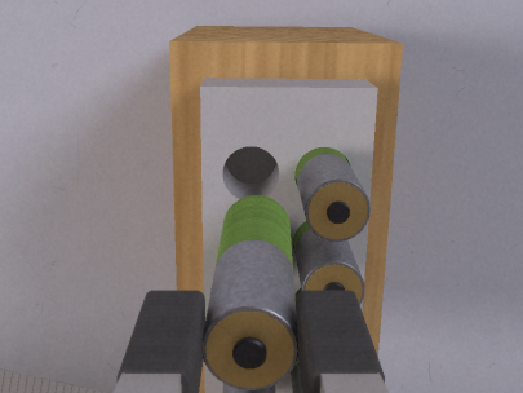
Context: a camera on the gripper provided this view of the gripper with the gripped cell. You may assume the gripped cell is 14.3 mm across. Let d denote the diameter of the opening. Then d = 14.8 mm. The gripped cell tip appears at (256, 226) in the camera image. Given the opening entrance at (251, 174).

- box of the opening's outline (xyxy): [222, 146, 279, 201]
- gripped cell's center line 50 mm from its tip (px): (249, 350)
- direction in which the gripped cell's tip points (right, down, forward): [0.03, -0.37, 0.93]
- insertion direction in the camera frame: [0.00, -0.33, 0.94]
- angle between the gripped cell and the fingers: 3°
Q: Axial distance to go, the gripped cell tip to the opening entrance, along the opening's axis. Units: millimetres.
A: Unclear when looking along the axis: roughly 29 to 47 mm. A look from the side would settle it.
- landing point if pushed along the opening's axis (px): (255, 183)
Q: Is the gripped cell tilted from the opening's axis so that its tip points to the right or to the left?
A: right
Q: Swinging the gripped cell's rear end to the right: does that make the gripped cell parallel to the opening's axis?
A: yes
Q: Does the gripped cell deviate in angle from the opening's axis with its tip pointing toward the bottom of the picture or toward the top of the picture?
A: up
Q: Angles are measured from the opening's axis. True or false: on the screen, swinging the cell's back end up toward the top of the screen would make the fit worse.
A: False
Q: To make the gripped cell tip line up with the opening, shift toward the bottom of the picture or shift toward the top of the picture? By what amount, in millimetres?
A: up, 2.5 mm
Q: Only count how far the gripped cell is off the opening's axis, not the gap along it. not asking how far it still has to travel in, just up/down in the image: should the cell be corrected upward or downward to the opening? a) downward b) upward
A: b
